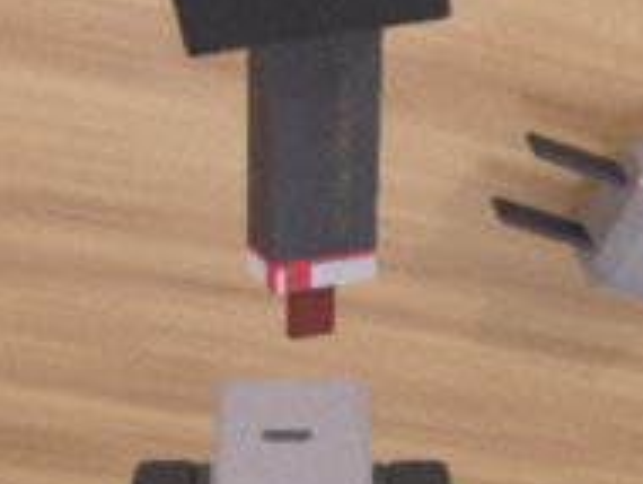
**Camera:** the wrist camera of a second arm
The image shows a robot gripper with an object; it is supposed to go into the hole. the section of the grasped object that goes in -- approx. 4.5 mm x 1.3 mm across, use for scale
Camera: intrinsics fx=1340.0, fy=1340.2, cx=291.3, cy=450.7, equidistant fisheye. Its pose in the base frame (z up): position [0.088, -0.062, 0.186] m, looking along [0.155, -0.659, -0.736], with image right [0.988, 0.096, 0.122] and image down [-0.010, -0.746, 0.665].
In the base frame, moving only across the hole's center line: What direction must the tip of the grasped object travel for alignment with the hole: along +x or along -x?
-x

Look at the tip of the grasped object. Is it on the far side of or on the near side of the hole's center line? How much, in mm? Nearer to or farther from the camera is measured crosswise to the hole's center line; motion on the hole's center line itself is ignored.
1.0 mm to the far side

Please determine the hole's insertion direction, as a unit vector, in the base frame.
[0.10, -0.99, -0.05]

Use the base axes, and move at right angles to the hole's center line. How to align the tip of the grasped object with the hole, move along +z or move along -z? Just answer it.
+z

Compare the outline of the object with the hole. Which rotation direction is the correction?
Clockwise

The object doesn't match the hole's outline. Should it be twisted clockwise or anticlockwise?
clockwise

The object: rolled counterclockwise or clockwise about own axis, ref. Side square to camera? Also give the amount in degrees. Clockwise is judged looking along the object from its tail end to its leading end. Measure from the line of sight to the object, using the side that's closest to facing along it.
24 degrees counterclockwise

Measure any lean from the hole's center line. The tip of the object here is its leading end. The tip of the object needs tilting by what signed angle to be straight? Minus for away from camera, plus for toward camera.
-14°

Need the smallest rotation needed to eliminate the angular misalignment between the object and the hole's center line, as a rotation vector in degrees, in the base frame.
[14, 1, 2]

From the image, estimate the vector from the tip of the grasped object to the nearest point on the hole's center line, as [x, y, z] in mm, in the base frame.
[-2.2, -0.3, 0.7]

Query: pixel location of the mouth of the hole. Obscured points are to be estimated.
(286, 435)

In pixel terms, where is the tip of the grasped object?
(310, 333)

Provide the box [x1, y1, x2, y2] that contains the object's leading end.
[286, 327, 334, 340]

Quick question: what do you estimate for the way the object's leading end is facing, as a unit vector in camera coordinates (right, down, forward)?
[-0.01, 0.86, 0.51]

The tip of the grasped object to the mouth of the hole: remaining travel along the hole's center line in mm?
11.3 mm

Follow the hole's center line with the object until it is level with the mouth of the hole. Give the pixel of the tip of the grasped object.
(309, 427)

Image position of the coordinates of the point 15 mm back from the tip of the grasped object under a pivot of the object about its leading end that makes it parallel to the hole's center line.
(312, 190)
